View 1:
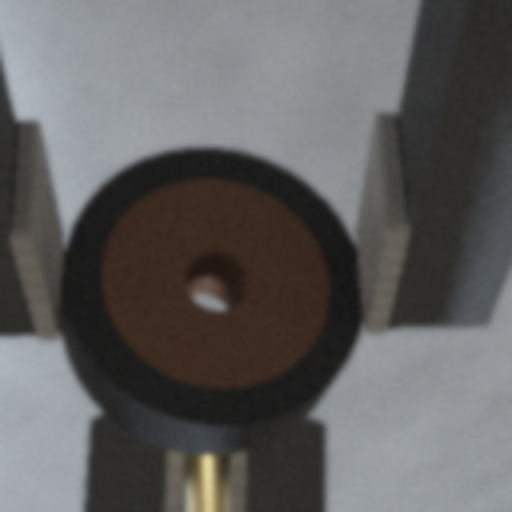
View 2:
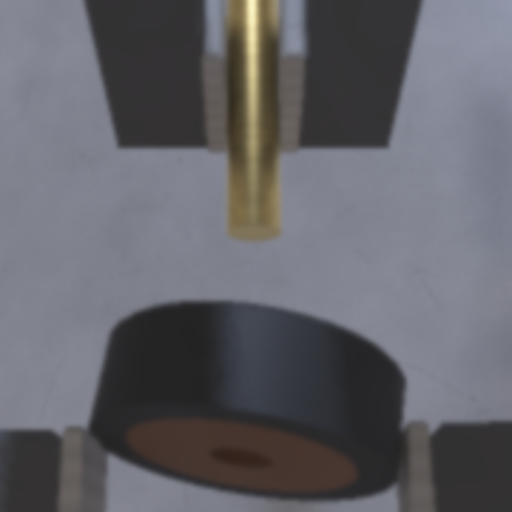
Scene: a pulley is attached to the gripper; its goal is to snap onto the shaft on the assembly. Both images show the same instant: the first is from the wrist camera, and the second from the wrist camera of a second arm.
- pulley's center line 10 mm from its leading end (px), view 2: (242, 447)
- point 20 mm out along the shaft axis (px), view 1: (204, 303)

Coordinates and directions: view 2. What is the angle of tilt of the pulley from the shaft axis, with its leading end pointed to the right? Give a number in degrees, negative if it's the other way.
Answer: +9
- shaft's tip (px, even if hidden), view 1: (206, 391)

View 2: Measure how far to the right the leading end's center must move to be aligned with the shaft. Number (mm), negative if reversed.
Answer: -0.2
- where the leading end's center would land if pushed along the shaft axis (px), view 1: (204, 384)
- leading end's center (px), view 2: (257, 361)
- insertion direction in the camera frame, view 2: [-0.01, -0.95, 0.30]
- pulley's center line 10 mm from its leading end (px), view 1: (215, 285)
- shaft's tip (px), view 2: (254, 233)
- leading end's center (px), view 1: (202, 321)
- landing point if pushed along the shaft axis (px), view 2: (256, 235)

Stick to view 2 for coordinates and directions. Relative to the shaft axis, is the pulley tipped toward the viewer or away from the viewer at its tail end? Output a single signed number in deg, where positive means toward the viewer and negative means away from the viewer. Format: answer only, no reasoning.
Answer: +9

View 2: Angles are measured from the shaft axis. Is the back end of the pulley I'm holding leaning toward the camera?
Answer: Yes.
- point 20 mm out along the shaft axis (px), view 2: (255, 406)

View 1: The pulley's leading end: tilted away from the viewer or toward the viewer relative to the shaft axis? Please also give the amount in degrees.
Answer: away, 10 degrees

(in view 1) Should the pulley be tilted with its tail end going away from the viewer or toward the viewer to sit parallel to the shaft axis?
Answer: away

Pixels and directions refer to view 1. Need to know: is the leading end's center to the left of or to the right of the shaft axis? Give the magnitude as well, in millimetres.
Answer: left, 0.2 mm
